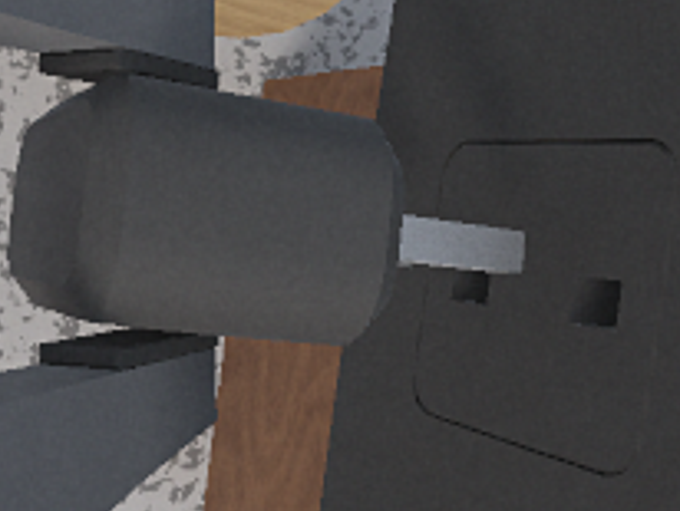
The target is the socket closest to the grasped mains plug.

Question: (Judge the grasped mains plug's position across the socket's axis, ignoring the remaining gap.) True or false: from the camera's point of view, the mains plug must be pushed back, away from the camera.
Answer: False

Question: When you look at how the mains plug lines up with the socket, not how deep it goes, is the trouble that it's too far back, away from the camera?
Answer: Yes

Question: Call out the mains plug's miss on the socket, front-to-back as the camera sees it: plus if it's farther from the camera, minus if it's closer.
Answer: +5.9 mm

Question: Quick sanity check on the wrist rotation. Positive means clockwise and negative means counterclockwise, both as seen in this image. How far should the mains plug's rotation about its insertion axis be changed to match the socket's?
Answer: 3.5°

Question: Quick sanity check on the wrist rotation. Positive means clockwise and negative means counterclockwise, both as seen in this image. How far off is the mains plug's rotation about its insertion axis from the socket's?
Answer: -3.5°

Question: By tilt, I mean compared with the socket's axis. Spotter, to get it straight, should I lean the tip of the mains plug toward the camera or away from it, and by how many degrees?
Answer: Away from the camera, 2.3°

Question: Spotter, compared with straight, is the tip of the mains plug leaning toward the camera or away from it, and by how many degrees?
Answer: Toward the camera, 2.3°

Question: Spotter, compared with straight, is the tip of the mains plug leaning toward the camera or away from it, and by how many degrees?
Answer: Toward the camera, 2.3°

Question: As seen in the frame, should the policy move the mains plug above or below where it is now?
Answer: Below

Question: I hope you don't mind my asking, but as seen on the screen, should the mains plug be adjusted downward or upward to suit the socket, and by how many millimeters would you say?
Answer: Downward, 3.2 mm
